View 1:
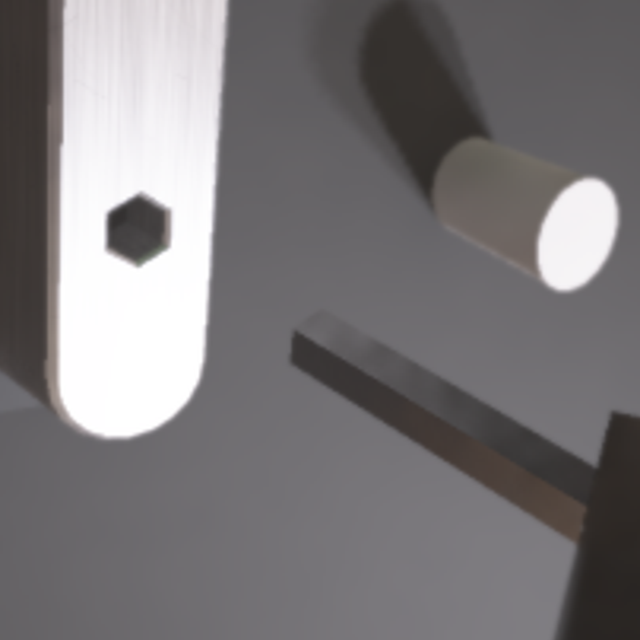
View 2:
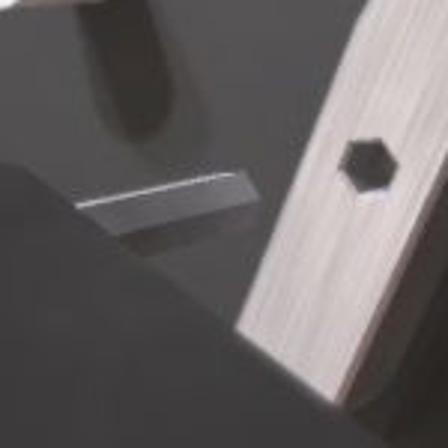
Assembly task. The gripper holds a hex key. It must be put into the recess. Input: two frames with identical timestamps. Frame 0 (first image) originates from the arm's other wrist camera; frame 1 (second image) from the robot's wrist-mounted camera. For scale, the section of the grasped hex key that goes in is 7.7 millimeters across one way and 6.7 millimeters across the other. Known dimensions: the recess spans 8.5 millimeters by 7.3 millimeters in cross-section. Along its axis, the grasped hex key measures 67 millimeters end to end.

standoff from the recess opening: 34.8 mm
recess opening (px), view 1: [139, 230]
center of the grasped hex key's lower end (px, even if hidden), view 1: [315, 340]
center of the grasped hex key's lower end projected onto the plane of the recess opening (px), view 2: [369, 167]
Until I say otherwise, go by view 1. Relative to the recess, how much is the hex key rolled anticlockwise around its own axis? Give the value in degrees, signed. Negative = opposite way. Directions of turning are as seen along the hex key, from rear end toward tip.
0
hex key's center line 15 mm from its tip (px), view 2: [162, 218]
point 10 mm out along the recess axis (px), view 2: [334, 176]
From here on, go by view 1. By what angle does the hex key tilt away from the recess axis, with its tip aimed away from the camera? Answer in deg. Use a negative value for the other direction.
0
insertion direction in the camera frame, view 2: [0.71, -0.14, 0.69]
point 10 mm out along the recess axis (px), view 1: [185, 258]
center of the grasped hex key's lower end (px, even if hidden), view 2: [236, 199]
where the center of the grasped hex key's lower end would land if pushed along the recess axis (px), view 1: [138, 232]
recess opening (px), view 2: [368, 168]
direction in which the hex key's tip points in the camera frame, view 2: [0.71, -0.14, 0.69]
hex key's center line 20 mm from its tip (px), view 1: [441, 416]
